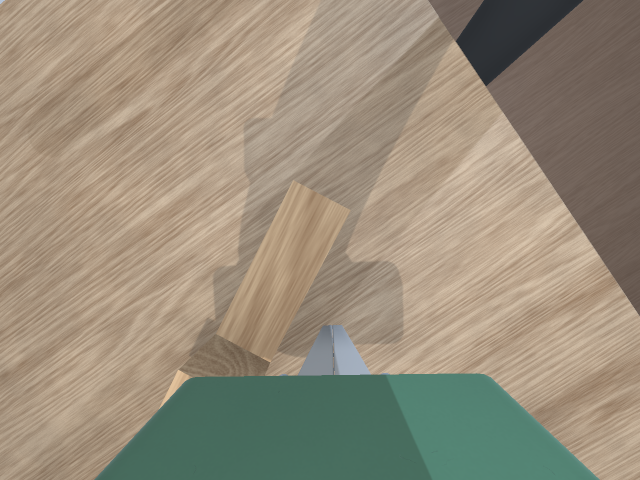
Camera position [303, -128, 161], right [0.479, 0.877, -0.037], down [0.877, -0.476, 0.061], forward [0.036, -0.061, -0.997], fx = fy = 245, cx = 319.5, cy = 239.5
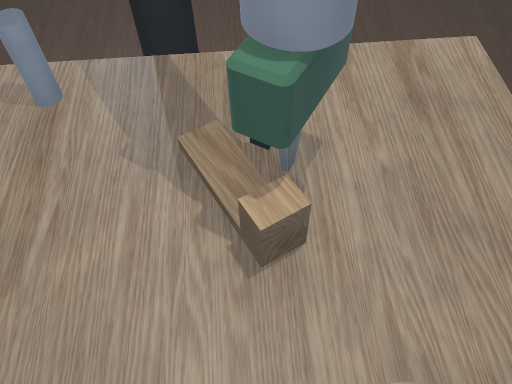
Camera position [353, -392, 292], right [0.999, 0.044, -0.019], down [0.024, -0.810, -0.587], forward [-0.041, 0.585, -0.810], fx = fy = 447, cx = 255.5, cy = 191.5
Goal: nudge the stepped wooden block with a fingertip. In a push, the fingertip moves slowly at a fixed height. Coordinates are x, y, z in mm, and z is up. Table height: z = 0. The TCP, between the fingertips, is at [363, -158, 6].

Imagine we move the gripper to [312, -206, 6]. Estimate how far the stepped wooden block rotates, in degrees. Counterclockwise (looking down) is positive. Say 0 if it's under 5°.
47

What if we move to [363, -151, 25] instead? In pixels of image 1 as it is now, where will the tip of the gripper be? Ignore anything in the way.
[344, 338]

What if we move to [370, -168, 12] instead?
[323, 349]
